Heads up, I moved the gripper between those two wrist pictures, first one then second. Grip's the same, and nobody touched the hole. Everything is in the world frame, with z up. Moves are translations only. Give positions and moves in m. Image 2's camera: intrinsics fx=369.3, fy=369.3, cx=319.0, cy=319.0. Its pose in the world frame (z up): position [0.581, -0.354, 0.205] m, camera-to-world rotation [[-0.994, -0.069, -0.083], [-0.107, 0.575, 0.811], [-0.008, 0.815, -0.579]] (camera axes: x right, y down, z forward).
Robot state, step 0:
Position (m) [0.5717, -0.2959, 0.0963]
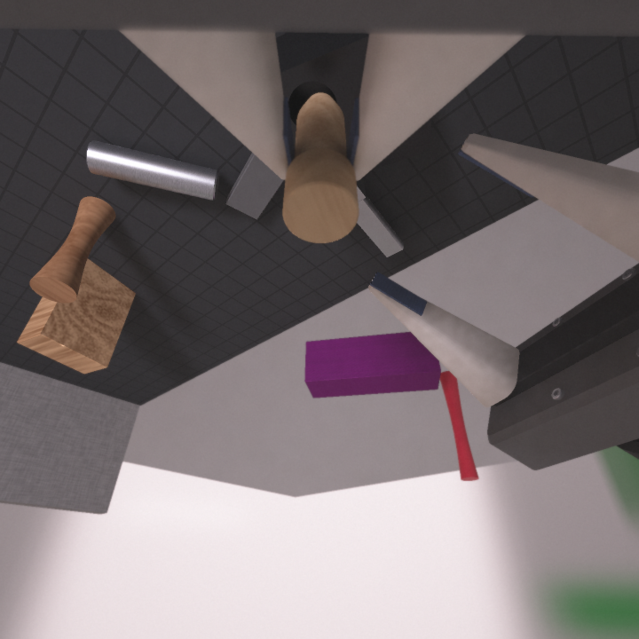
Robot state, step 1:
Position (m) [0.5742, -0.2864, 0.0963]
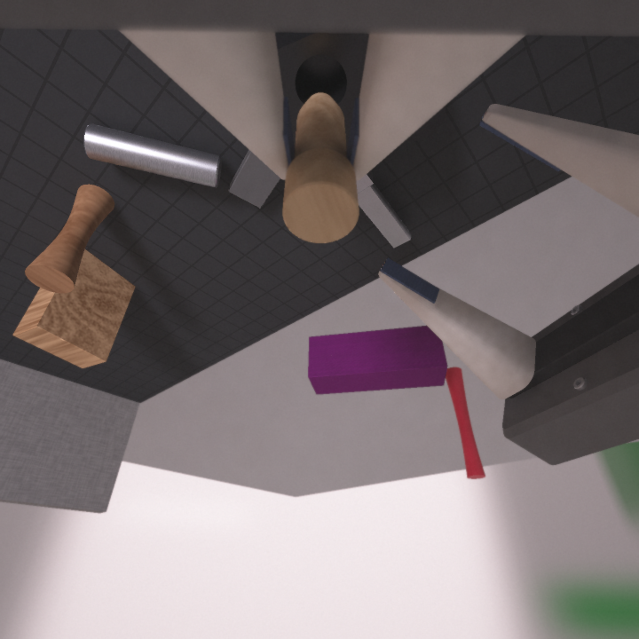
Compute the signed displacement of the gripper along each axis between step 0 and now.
[0.0025, 0.0095, 0.0000]
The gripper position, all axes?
[0.5742, -0.2864, 0.0963]
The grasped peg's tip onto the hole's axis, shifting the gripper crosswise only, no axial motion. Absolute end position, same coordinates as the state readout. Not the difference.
[0.5742, -0.2864, 0.0963]
